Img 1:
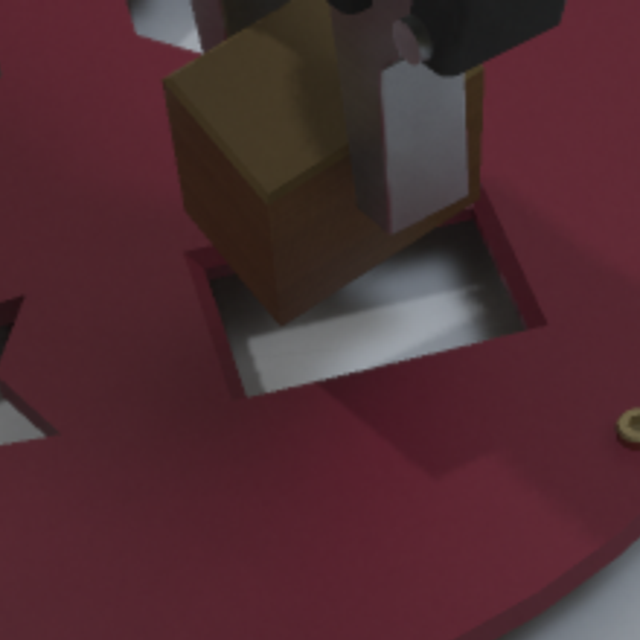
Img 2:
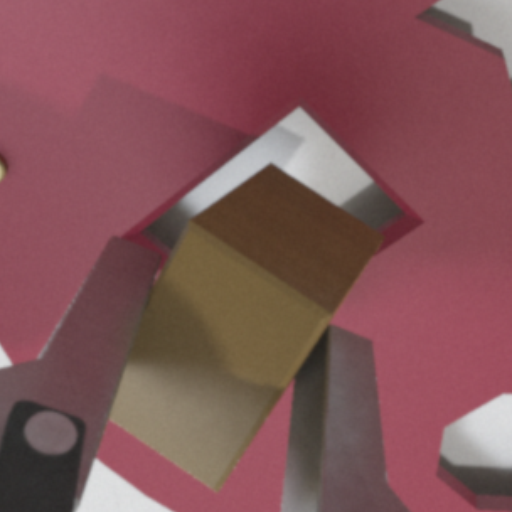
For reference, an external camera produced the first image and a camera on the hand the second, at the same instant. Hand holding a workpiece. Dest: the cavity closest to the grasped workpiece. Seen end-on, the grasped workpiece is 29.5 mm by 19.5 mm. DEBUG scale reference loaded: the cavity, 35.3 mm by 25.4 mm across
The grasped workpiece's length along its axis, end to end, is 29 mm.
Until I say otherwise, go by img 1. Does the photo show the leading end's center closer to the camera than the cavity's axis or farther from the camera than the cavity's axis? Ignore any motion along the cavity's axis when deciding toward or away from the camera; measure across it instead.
farther
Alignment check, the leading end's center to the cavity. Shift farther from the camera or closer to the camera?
closer
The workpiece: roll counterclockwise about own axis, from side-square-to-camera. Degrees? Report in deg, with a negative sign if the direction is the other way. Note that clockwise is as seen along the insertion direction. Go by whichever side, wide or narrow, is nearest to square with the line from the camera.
33
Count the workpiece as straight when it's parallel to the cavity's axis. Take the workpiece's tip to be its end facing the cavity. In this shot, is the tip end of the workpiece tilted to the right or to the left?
It's tilted to the left.
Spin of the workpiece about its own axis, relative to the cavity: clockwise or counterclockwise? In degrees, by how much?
counterclockwise, 21°
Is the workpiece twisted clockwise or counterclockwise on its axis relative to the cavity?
counterclockwise
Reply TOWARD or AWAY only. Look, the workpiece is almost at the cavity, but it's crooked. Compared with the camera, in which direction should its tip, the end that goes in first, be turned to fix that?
TOWARD
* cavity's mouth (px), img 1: [362, 287]
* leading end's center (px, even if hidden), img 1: [333, 208]
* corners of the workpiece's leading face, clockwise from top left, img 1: [193, 215], [381, 97], [470, 201], [282, 323]
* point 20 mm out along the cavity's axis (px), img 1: [343, 156]
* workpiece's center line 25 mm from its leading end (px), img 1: [325, 90]
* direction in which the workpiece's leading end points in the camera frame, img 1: [-0.07, 0.34, 0.94]
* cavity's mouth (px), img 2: [271, 229]
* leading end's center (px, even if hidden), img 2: [281, 276]
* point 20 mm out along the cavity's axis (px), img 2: [257, 313]
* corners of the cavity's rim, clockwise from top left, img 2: [136, 238], [298, 112], [407, 221], [248, 329]
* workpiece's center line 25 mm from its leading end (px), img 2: [214, 350]
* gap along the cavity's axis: 11.5 mm
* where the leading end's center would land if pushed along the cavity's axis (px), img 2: [287, 231]
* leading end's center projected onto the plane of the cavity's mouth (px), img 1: [344, 282]
